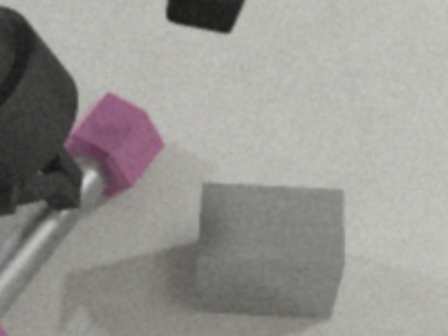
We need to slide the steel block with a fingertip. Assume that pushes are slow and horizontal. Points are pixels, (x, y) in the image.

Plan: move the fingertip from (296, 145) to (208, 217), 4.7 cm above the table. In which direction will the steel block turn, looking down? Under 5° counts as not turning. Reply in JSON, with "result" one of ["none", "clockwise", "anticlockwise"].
{"result": "anticlockwise"}

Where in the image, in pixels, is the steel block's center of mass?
(267, 252)

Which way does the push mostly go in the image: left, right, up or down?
left
